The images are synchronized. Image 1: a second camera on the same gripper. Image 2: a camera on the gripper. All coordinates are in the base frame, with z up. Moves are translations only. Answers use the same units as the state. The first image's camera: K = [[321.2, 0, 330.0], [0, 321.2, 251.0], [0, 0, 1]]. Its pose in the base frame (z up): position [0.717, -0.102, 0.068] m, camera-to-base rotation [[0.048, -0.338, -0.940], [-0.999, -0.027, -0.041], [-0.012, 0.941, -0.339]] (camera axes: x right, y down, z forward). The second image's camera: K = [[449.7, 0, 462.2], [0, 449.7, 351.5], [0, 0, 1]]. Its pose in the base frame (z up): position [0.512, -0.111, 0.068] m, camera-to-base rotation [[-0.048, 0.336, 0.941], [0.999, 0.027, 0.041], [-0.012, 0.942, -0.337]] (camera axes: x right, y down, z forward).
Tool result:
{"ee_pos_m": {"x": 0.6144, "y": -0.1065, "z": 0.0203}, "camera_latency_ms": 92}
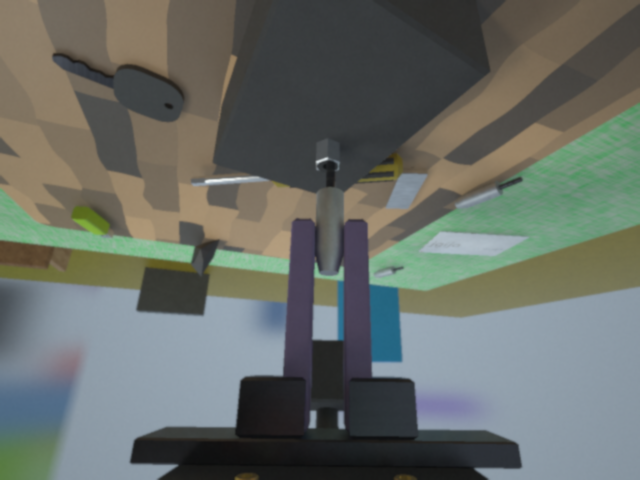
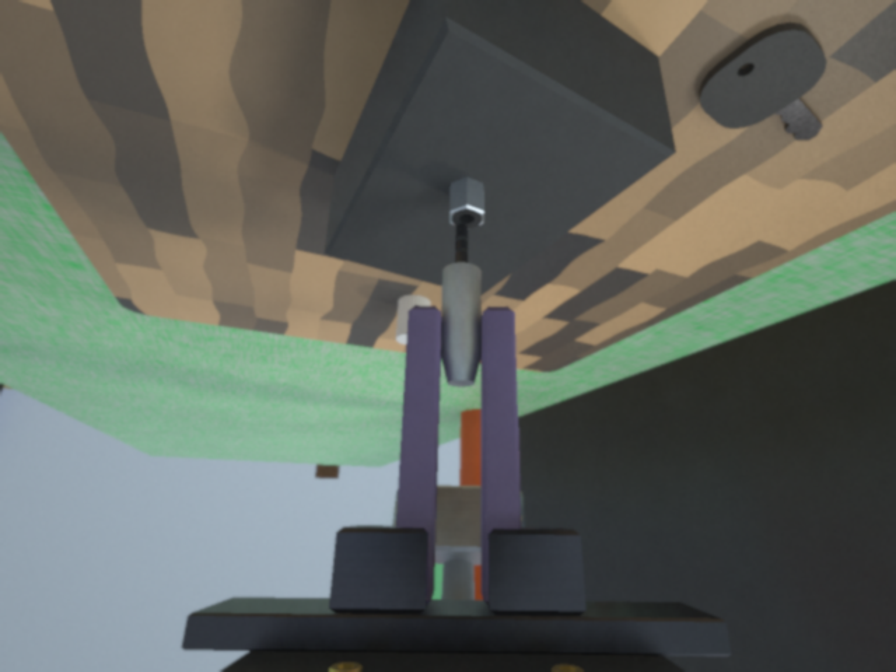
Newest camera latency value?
92 ms

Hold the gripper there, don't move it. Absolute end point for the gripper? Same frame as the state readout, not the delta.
{"x": 0.6144, "y": -0.1065, "z": 0.0203}

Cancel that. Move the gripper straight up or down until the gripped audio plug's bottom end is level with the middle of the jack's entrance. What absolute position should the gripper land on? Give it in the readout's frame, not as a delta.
{"x": 0.6144, "y": -0.1065, "z": 0.0201}
